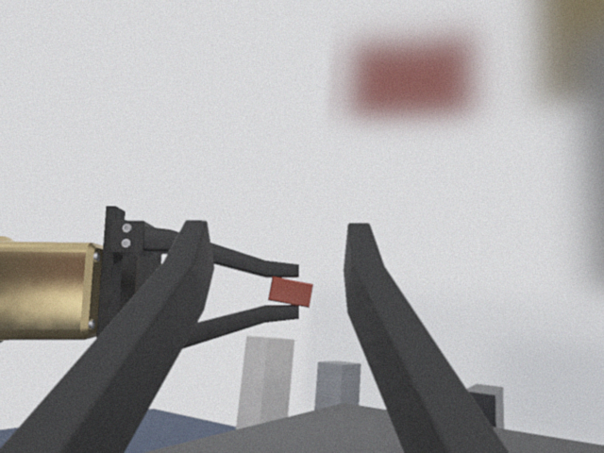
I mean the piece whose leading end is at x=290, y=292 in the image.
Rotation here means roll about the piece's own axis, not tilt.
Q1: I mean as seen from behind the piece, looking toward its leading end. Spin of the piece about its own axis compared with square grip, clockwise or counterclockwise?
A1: counterclockwise
